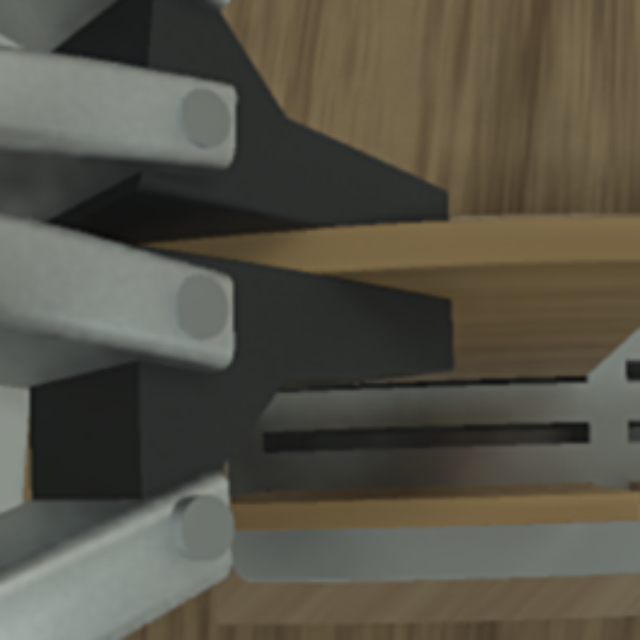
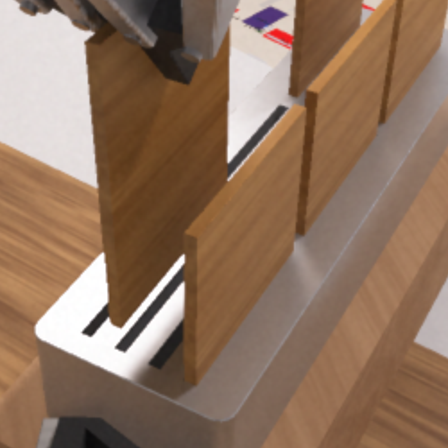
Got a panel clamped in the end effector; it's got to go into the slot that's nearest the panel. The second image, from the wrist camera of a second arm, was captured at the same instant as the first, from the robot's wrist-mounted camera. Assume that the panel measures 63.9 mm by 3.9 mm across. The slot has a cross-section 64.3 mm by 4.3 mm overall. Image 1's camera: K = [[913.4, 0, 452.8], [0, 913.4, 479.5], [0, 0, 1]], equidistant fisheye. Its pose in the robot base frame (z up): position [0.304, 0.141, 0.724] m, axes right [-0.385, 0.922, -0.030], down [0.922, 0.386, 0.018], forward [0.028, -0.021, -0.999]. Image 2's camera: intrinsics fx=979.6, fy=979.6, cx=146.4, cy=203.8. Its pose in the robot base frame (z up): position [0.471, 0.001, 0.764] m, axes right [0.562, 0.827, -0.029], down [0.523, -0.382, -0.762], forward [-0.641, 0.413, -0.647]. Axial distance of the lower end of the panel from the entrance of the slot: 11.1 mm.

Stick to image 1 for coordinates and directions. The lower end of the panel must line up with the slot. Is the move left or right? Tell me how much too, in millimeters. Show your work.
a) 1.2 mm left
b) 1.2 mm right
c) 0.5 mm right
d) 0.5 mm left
Leading end at (412,370), slot at (423,376)
Gap along the axis ≈ 11.1 mm
Pushed straight in, it lands at (416,376)
Its miss has a component of 6.3 px left
Scale that way ≈ 5.12 px/mm
Offset = 6.3 / 5.12 = 1.2 mm
=> b

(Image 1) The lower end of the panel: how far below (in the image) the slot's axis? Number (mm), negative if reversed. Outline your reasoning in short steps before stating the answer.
Leading end at (412,370), slot at (423,376)
Gap along the axis ≈ 11.1 mm
Pushed straight in, it lands at (416,376)
Its miss has a component of 0.1 px down in the image
Scale that way ≈ 5.1 px/mm
Offset = 0.1 / 5.1 = 0.0 mm
=> 0.0

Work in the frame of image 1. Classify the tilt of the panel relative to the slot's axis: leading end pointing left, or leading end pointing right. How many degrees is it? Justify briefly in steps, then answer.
Leading end at (412,370)
50 mm back along its center line: (382,328)
If it were straight, that would be at (384,331)
The difference has a component of 1.1 px left
At about 7.73 px/mm, that's 1.1 / 7.73 = 0.1 mm
Its top leans asin(0.1 / 50) = 0° that way
=> 0°
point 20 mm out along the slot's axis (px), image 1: (416,365)
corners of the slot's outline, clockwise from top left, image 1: (262,372), (587,361), (588,382), (262,393)
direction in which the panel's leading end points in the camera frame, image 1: [0.03, -0.01, 1.00]
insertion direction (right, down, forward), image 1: [0.03, -0.02, 1.00]
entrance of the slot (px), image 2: (174,283)
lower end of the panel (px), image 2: (172,259)
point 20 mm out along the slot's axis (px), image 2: (174,235)
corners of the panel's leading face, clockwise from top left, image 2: (216,198), (226,202), (121,330), (109,325)
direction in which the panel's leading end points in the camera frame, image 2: [0.04, 0.76, 0.65]
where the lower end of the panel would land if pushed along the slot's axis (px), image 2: (172,285)
